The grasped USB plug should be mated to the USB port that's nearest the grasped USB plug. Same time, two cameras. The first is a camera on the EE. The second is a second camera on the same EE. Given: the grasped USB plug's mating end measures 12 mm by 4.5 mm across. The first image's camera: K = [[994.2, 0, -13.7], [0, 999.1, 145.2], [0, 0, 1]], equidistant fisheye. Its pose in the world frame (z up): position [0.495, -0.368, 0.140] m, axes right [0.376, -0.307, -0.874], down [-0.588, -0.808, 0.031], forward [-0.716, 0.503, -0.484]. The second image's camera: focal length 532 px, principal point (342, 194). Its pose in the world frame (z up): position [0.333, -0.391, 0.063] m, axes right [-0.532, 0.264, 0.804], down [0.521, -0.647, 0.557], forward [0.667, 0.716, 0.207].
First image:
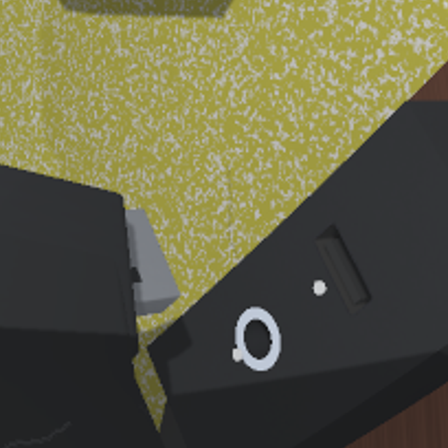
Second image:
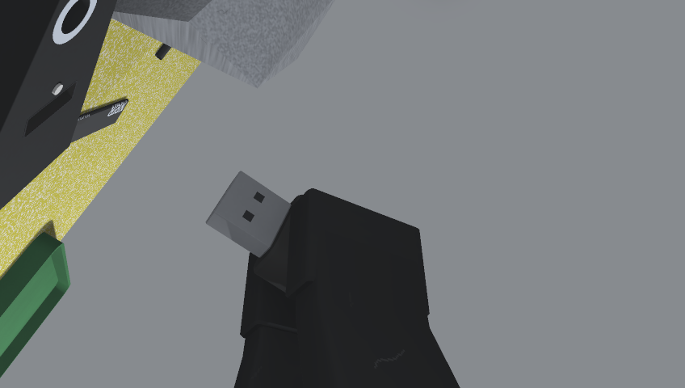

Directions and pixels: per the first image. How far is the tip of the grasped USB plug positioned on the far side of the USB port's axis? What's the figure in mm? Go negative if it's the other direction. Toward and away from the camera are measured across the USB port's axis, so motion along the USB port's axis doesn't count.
1.7
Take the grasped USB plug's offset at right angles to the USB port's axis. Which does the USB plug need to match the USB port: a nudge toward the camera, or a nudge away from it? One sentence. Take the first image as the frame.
It needs a nudge toward the camera.
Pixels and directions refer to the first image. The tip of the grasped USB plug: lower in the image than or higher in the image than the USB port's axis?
Higher
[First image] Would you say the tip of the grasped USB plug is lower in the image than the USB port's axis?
No
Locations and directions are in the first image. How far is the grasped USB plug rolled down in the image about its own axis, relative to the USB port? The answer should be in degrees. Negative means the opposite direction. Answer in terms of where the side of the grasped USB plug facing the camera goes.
0.7
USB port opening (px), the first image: (342, 268)
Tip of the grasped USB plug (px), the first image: (154, 260)
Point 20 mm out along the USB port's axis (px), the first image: (238, 286)
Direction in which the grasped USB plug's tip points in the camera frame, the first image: [0.87, -0.03, 0.48]
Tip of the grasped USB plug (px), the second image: (223, 195)
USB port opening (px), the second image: (51, 108)
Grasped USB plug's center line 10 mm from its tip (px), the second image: (267, 225)
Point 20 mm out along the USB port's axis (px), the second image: (156, 176)
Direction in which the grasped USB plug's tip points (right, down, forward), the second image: [-0.80, -0.56, -0.21]
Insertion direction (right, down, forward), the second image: [-0.80, -0.56, -0.21]
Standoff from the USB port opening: 31.5 mm
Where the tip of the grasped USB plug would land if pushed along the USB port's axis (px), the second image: (69, 95)
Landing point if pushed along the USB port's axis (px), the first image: (329, 236)
